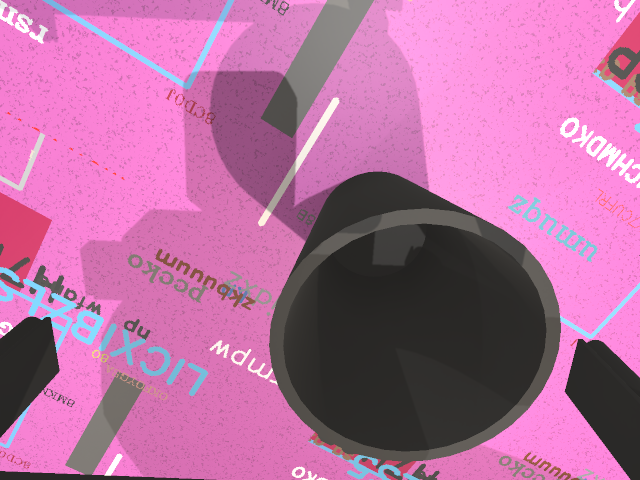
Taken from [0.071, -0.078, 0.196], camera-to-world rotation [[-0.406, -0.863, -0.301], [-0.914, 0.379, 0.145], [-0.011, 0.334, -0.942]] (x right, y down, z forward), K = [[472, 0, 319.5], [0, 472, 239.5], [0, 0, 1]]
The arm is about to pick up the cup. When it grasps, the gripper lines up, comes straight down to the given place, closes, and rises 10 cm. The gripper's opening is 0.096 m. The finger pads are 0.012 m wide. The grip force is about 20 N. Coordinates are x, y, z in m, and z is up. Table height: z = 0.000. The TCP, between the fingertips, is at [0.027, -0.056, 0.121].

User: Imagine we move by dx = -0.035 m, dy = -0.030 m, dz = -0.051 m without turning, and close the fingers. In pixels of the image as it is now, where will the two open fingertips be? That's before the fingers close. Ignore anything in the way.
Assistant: [297, 310] and [616, 323]

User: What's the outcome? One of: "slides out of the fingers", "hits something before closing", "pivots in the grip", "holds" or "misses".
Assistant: hits something before closing
